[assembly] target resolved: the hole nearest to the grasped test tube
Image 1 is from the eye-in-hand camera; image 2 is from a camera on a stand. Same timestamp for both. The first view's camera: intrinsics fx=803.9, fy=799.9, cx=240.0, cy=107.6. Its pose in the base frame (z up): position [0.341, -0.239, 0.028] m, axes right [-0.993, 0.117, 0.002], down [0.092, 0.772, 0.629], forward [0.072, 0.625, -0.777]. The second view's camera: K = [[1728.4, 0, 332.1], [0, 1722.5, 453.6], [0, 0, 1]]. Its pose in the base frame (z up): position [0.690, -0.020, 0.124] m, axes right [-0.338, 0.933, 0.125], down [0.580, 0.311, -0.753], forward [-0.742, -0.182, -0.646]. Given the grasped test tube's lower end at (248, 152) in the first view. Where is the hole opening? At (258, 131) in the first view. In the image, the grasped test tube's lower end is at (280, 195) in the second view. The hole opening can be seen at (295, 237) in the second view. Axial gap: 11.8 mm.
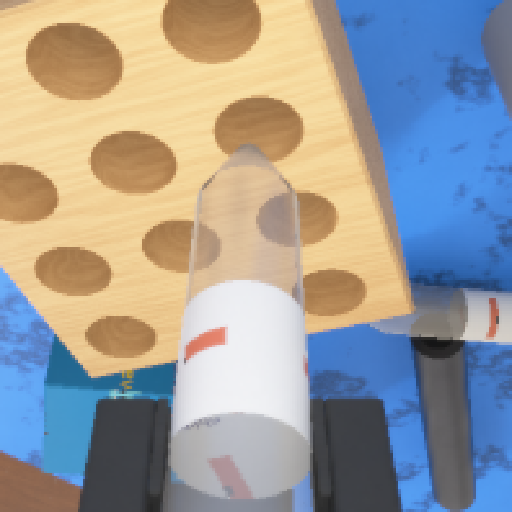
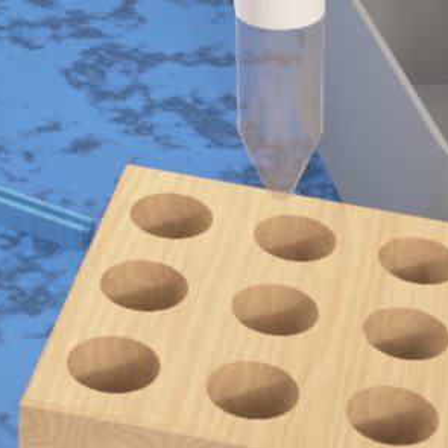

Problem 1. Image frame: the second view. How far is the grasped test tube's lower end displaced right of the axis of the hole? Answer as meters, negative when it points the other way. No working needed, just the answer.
-0.0048
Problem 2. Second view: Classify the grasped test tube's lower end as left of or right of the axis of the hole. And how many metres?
left, 0.0048 m
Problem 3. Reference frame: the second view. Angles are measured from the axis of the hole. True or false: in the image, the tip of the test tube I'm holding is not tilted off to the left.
True
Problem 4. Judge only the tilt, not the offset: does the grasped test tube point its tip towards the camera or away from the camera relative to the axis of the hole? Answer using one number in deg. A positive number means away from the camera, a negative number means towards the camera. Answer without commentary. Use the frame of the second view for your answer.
-1
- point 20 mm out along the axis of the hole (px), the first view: (260, 194)
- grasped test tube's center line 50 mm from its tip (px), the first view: (243, 337)
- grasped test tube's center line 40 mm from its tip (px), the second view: (280, 40)
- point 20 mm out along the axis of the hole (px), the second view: (304, 167)
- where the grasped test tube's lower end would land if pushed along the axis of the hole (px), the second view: (275, 236)
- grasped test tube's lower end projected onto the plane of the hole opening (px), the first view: (248, 117)
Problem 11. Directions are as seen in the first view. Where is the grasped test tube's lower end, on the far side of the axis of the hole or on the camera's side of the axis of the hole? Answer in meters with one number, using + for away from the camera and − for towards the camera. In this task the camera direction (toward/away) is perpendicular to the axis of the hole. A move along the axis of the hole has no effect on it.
-0.0043
